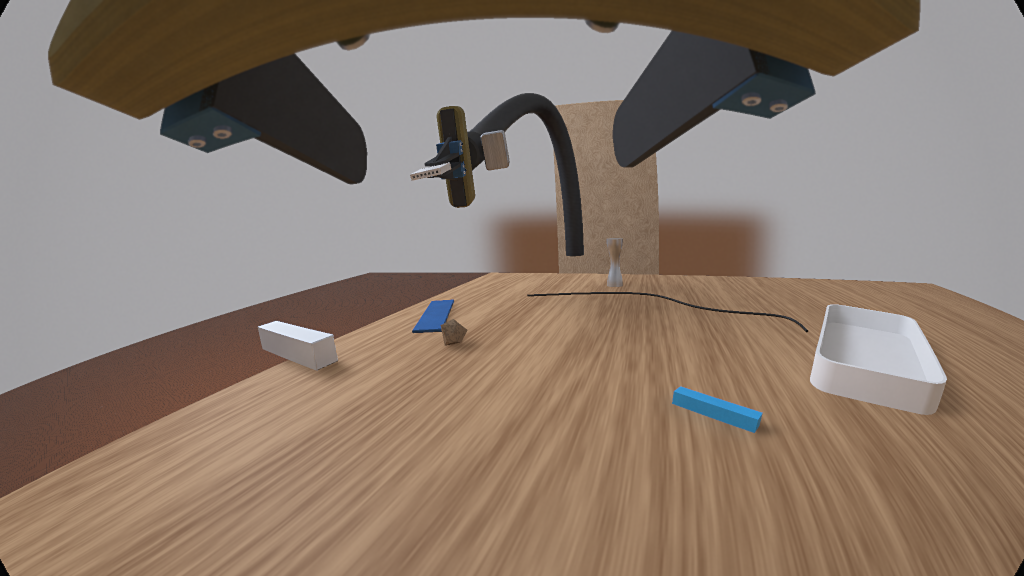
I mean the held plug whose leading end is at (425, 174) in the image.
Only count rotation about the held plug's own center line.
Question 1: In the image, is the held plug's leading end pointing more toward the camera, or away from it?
toward
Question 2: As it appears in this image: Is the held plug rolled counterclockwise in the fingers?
yes
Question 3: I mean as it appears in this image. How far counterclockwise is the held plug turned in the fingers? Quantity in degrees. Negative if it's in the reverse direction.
5
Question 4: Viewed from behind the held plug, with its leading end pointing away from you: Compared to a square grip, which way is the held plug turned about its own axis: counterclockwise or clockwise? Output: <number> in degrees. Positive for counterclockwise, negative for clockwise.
-5
